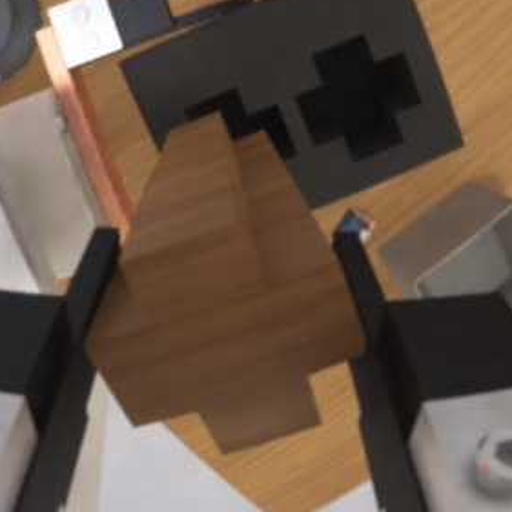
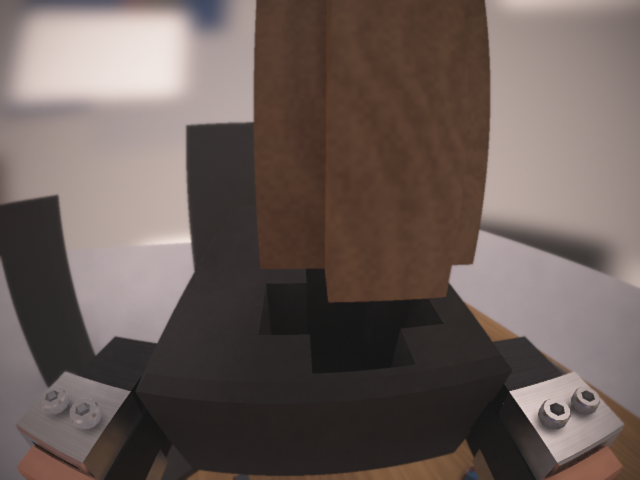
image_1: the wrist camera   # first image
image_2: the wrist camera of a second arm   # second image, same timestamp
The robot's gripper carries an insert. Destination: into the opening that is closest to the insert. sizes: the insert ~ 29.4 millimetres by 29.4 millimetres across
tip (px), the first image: (216, 175)
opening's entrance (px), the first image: (232, 151)
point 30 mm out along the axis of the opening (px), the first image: (226, 187)
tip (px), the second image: (366, 249)
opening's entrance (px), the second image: (349, 304)
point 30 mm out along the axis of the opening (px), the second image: (359, 132)
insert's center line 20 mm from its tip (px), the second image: (371, 111)
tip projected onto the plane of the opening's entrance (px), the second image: (358, 318)
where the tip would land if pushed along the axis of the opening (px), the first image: (220, 161)
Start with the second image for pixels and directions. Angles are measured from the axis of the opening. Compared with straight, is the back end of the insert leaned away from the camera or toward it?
Away from the camera
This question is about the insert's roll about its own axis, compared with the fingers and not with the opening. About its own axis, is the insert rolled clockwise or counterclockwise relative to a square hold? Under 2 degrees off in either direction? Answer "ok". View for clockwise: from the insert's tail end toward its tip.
counterclockwise
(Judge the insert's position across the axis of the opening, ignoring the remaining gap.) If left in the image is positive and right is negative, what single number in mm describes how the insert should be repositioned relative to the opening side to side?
+2 mm
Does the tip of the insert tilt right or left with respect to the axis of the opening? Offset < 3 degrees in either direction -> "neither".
neither
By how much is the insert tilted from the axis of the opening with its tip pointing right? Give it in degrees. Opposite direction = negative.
1
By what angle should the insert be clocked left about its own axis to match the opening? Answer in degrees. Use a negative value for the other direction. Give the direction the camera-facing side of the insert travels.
-2
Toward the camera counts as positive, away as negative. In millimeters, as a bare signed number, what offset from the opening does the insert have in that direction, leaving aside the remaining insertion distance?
4
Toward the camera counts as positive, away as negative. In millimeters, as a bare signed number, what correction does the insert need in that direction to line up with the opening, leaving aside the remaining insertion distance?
-4
